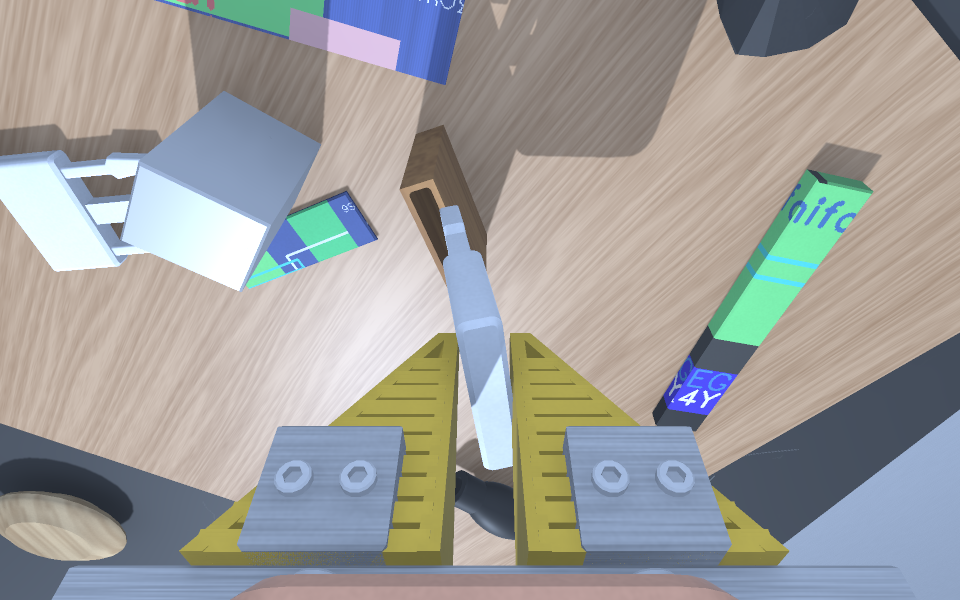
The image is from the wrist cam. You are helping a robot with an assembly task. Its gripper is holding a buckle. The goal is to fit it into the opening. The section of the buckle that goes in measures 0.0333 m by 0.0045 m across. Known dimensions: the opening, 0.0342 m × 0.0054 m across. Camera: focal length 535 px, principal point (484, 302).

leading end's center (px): (458, 260)
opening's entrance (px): (445, 248)
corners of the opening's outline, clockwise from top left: (407, 193), (429, 186), (478, 297), (459, 301)
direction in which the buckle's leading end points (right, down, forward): [-0.16, -0.57, 0.81]
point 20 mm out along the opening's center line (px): (439, 298)
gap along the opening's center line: 2 mm
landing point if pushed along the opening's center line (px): (459, 255)
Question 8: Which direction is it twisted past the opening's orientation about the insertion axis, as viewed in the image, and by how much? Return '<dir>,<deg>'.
clockwise,12
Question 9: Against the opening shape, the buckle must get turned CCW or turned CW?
CCW
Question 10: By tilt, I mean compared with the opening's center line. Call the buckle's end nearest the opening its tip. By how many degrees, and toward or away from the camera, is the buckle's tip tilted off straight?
5 degrees, away from the camera.
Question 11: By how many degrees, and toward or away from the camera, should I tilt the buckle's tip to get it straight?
5 degrees, toward the camera.
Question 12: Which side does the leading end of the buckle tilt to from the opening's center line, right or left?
left
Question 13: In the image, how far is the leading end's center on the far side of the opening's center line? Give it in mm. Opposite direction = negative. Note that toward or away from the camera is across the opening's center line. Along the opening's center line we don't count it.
2
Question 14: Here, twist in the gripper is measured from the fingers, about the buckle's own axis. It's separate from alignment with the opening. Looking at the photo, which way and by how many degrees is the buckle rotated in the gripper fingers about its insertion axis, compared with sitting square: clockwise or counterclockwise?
counterclockwise, 7°
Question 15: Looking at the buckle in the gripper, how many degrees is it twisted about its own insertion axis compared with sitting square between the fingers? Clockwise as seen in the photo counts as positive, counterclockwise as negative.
-7°
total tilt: 11°
